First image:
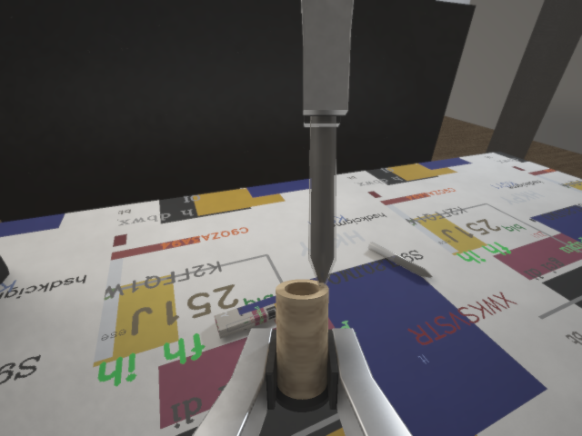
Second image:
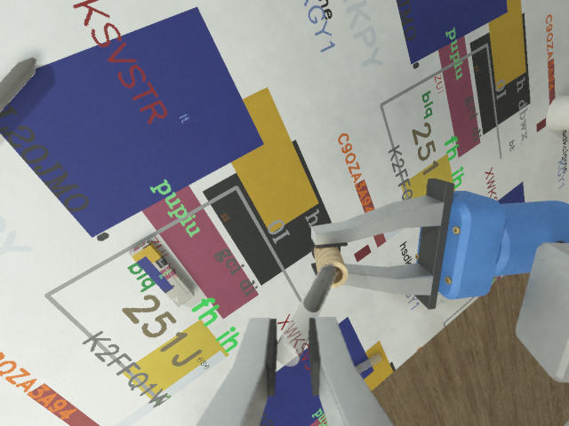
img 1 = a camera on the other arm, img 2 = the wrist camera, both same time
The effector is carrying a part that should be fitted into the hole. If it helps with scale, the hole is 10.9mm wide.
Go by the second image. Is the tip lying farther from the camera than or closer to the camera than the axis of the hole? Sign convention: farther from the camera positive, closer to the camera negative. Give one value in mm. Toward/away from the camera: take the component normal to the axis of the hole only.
-6.2

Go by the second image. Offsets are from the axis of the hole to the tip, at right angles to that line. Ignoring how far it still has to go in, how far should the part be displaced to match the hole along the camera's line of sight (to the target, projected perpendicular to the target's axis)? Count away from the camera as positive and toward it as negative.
+6.2 mm

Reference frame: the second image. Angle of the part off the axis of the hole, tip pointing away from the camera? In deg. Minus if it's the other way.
+7
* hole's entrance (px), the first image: [302, 288]
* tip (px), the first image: [322, 285]
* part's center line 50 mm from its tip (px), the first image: [323, 136]
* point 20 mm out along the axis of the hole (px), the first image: [302, 224]
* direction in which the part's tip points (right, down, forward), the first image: [-0.02, 0.98, -0.19]
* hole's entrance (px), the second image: [333, 275]
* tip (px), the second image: [331, 265]
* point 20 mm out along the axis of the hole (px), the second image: [338, 295]
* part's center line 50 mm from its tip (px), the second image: [303, 321]
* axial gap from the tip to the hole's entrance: 0.5 mm
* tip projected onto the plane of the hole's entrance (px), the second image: [331, 265]
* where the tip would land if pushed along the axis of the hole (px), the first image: [322, 287]
